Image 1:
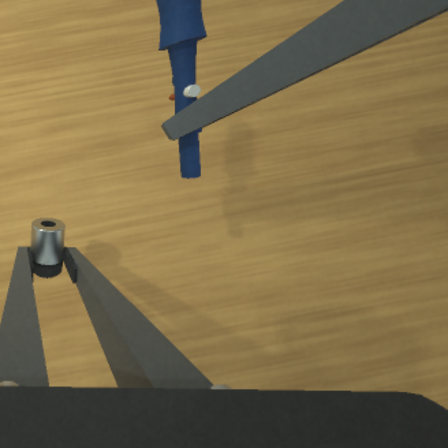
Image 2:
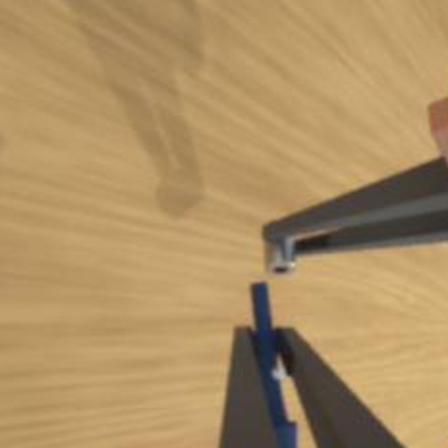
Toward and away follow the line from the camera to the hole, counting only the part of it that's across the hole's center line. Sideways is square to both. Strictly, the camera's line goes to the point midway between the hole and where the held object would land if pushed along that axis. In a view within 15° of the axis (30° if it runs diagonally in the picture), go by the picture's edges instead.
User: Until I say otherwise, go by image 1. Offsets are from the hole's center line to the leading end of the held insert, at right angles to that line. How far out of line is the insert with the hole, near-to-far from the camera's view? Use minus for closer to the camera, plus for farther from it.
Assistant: -1.7 mm
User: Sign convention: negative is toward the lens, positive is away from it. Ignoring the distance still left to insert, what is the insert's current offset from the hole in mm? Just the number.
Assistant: -1.7
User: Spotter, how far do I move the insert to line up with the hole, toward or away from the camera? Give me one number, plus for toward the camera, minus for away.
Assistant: -1.7 mm
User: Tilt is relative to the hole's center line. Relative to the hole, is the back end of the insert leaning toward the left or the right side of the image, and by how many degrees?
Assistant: Toward the left side, 13 degrees
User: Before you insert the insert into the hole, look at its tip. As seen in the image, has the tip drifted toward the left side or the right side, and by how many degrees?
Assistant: The right side, 13 degrees
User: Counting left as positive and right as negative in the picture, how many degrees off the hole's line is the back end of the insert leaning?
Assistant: 13°
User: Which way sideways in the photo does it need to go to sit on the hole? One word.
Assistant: left
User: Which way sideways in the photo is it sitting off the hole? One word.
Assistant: right
